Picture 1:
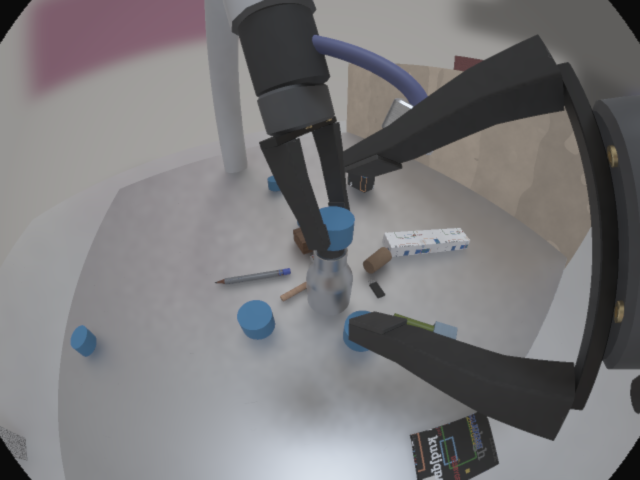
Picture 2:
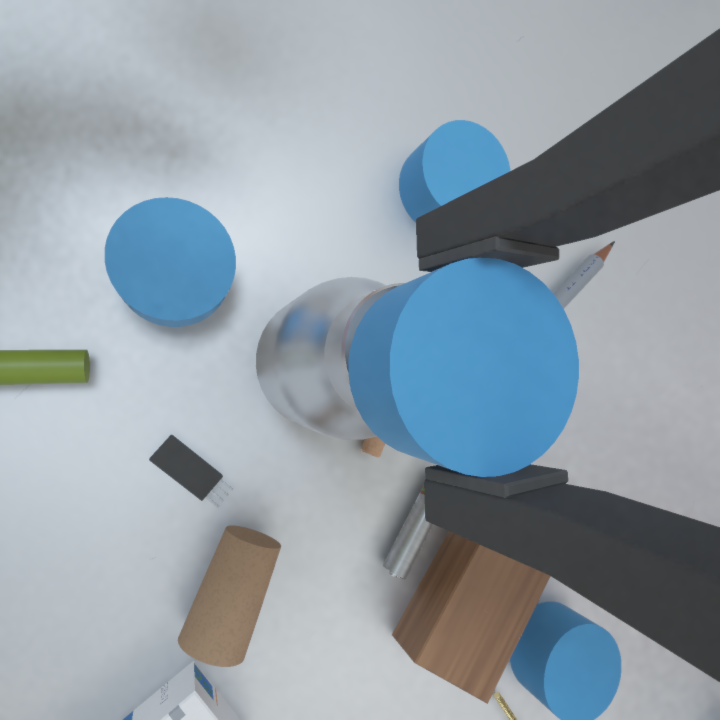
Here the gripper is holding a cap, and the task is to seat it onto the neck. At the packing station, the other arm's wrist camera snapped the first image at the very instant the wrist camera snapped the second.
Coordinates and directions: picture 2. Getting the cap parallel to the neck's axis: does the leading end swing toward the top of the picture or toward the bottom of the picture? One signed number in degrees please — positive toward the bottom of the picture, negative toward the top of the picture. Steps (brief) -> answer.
Leading end at (432, 368)
20 mm back along its center line: (481, 366)
If it were straight, that would be at (481, 366)
The difference has a component of 0.0 px toward the bottom of the picture
At about 5.35 px/mm, that's 0.0 / 5.35 = 0.0 mm
Its tail end leans asin(0.0 / 20) = 0° that way
=> 0

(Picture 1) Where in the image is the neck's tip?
(330, 248)

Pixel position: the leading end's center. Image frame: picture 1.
(332, 237)

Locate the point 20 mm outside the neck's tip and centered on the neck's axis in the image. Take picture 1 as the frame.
(331, 233)

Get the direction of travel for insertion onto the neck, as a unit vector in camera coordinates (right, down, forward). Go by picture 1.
[0.00, 0.77, 0.64]

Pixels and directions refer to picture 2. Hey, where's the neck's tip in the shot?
(408, 351)

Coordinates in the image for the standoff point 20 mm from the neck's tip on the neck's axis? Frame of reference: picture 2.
(448, 347)

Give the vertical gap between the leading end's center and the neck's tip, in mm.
11.7 mm

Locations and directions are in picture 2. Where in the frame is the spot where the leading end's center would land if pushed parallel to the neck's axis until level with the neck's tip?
(410, 369)

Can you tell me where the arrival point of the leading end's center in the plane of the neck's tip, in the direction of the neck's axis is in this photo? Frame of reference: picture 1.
(332, 246)
